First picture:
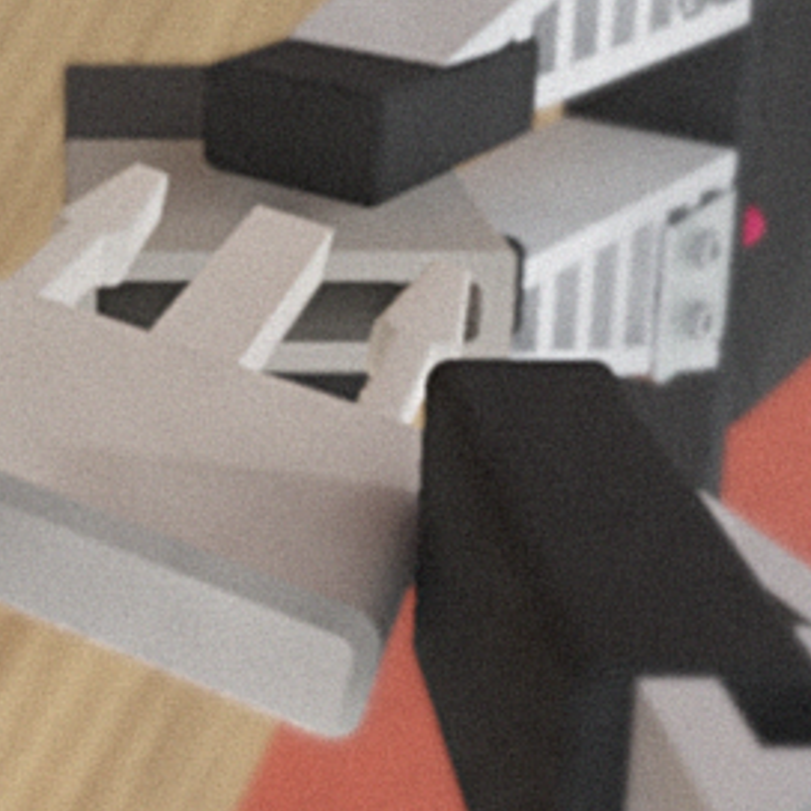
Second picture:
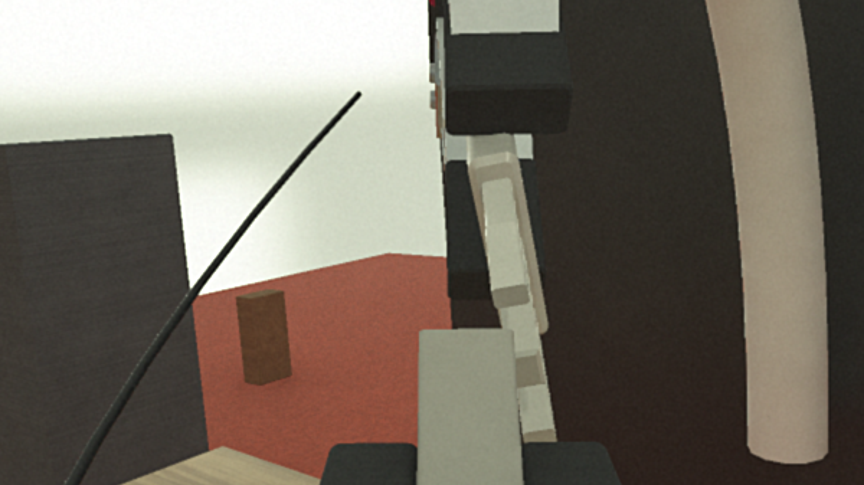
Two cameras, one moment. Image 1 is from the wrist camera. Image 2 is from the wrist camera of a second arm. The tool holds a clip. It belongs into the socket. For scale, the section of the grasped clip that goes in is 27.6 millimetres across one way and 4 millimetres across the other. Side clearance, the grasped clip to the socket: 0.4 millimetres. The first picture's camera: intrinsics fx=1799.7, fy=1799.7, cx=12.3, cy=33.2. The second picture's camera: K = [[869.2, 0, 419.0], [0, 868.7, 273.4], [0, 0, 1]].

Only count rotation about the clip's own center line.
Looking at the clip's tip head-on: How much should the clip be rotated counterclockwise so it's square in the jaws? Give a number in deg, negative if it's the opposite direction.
-11
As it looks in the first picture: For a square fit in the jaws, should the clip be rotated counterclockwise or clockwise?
Counterclockwise
